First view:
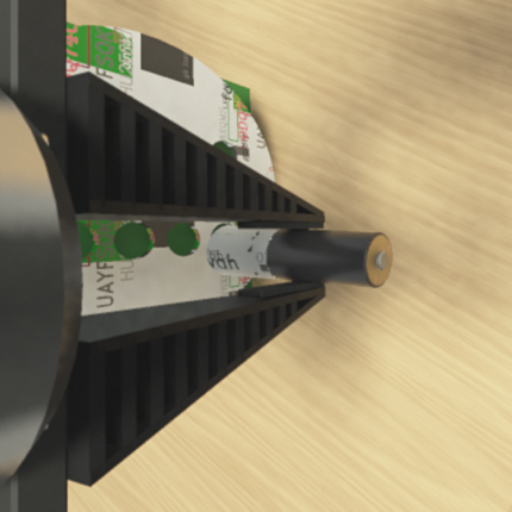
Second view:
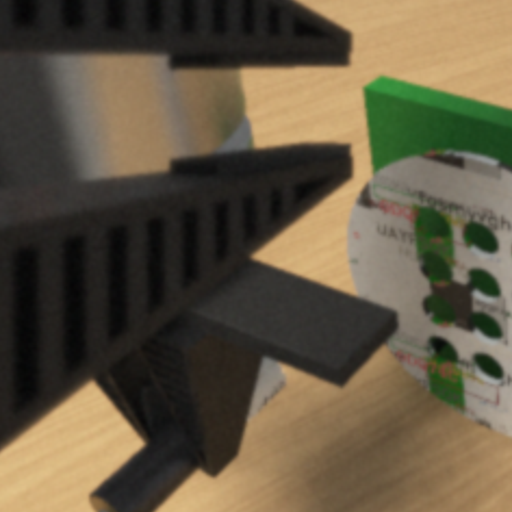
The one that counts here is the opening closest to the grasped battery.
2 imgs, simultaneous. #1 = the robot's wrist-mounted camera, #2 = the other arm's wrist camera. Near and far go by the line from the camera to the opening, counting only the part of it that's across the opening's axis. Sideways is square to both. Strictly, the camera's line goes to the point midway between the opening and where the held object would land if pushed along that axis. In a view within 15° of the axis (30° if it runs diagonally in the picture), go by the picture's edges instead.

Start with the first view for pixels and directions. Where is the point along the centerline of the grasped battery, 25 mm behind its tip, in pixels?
(298, 254)

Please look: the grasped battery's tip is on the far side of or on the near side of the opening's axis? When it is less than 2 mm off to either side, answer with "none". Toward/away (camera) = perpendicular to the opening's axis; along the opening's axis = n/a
none

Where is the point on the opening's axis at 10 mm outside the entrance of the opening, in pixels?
(90, 241)

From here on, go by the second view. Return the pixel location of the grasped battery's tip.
(268, 367)

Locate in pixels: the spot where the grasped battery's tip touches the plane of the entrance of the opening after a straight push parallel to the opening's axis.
(424, 222)

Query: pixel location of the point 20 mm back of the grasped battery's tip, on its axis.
(210, 421)

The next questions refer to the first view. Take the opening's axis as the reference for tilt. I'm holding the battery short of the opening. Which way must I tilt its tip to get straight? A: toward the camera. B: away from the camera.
B

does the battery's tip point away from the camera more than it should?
no

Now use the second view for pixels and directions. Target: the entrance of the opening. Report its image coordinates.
(431, 224)

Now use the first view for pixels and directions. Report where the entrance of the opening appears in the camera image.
(73, 241)

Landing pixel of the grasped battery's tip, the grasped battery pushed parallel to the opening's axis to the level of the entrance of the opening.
(74, 250)

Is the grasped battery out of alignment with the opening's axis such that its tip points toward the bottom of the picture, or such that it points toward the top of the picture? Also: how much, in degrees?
3° up

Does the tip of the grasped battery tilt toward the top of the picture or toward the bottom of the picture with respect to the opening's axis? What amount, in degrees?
3° up

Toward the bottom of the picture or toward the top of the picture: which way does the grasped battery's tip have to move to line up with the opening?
up

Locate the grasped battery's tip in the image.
(227, 250)

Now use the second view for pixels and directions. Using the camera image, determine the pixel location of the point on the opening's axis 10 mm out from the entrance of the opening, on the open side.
(414, 240)
